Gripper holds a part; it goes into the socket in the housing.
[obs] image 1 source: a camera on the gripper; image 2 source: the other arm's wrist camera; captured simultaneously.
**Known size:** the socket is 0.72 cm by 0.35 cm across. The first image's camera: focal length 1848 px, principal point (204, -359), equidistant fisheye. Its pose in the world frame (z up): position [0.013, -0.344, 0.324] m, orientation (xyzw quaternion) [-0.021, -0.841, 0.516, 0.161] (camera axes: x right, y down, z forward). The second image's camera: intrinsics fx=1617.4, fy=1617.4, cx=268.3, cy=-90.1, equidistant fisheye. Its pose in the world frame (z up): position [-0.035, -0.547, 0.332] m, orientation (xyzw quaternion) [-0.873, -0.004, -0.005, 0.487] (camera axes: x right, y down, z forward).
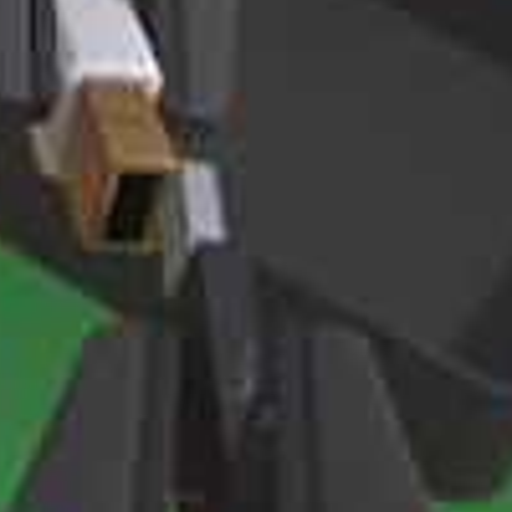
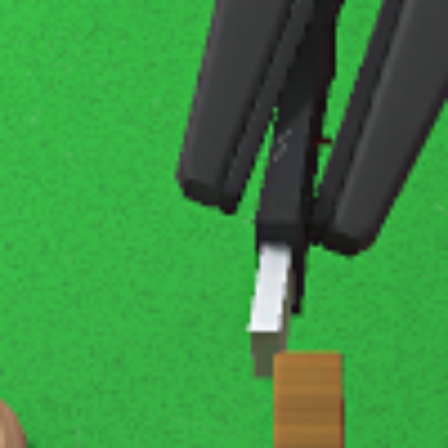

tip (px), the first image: (185, 189)
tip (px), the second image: (265, 355)
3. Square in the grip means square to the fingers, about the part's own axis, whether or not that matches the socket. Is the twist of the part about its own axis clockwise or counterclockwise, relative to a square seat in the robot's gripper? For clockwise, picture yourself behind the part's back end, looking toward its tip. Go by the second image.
clockwise
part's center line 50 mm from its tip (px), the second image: (312, 38)
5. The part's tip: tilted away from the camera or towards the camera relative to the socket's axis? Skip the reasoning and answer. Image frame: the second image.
towards
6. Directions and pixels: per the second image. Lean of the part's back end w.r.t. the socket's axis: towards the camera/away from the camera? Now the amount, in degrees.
away, 11 degrees
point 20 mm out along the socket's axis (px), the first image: (188, 365)
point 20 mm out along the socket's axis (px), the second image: (305, 207)
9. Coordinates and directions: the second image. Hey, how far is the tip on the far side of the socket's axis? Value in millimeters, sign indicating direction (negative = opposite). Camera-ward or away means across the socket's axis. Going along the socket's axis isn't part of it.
-2.8
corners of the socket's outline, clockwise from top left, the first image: (120, 171), (161, 174), (141, 243), (101, 241)
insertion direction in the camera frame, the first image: [-0.24, -0.32, 0.92]
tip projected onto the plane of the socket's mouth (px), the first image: (182, 183)
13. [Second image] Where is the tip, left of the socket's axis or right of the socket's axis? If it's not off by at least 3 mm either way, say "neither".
left
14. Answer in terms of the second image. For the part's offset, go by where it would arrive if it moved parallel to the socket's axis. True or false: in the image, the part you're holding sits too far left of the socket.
True
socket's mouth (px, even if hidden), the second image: (307, 379)
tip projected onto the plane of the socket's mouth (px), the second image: (265, 362)
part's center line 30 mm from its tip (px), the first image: (223, 487)
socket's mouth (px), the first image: (131, 208)
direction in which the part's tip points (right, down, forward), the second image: [-0.10, 0.50, -0.86]
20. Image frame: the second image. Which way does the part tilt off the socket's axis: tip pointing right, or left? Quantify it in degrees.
left, 6 degrees
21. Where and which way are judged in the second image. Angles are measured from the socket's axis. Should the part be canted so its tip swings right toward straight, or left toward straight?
Right
